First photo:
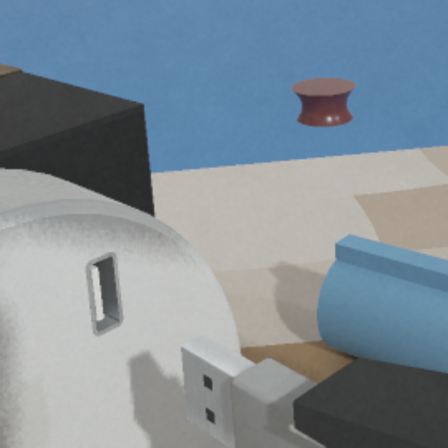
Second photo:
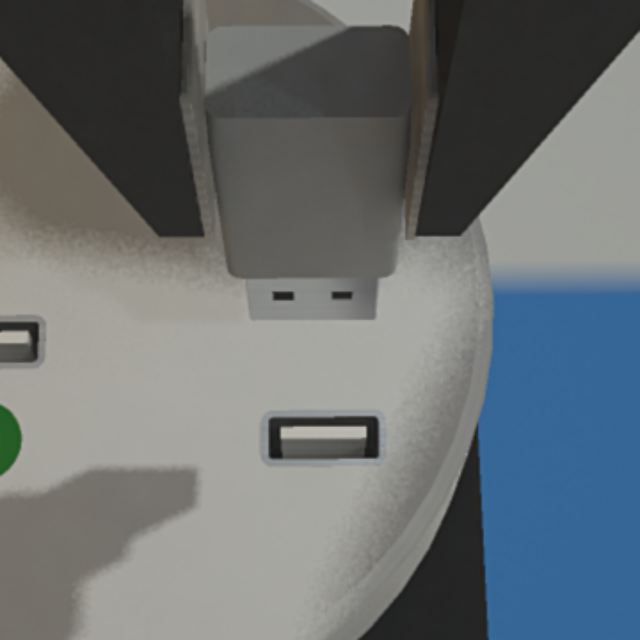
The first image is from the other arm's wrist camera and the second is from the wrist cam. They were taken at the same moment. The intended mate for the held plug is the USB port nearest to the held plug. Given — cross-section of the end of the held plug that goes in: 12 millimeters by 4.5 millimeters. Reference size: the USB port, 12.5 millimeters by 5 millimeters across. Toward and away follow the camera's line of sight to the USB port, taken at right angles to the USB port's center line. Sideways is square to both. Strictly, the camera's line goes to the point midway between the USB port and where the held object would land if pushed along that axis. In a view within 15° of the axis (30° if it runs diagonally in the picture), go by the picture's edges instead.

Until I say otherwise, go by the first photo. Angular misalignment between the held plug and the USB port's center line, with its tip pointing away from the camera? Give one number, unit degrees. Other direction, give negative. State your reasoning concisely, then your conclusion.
Tip at (194, 376)
20 mm back along its center line: (296, 439)
If it were straight, that would be at (299, 436)
The difference has a component of 1.2 px towards the camera
At about 4.65 px/mm, that's 1.2 / 4.65 = 0.3 mm
Its tail end leans asin(0.3 / 20) = 1° that way, so its tip points away from the camera
=> 1

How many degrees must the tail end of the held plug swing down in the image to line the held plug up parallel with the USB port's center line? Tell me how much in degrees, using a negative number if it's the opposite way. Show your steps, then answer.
Tip at (194, 376)
20 mm back along its center line: (296, 439)
If it were straight, that would be at (299, 436)
The difference has a component of 4.0 px down in the image
At about 8.03 px/mm, that's 4.0 / 8.03 = 0.5 mm
Its tail end leans asin(0.5 / 20) = 1° that way, so its tip points up in the image
=> -1

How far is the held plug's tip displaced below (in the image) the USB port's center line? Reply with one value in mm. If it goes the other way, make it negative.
4.3

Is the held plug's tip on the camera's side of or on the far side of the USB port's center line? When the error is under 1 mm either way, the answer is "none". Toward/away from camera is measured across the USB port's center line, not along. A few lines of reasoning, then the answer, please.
The first photo: tip at (194, 376), USB port at (104, 294)
The second photo: tip at (313, 299), USB port at (323, 437)
Let g be the gap along the axis, d the offset away from the first photo's camera, and s the offset downward in the first photo
s ≈ 4.3 mm
In the first photo it looks 16.9 mm out along the axis: 0.68 g + 0.73 d - 0.01 s = 16.9
In the second photo it looks 13.1 mm out along the axis: 0.3 g - 0.71 d + 0.64 s = 13.1
Solving: g = 27.9 mm, d = -2.8 mm
=> Camera's side

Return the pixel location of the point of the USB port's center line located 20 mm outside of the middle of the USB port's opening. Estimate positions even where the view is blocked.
(182, 335)

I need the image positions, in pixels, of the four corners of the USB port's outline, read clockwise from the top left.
(88, 265), (112, 255), (120, 321), (96, 332)

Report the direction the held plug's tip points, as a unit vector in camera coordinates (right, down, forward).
[-0.58, -0.14, 0.80]

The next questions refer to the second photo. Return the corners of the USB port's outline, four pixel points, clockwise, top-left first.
(268, 417), (378, 416), (380, 458), (268, 459)

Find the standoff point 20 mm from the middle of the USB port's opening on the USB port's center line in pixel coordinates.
(325, 377)

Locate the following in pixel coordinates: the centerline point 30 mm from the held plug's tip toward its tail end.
(309, 130)

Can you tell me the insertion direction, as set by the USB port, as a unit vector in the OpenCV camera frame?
[-0.01, 0.31, 0.95]

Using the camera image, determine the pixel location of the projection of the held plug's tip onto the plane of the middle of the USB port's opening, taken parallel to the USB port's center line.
(312, 396)

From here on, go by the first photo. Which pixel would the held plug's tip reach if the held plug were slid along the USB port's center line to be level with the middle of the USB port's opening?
(82, 311)
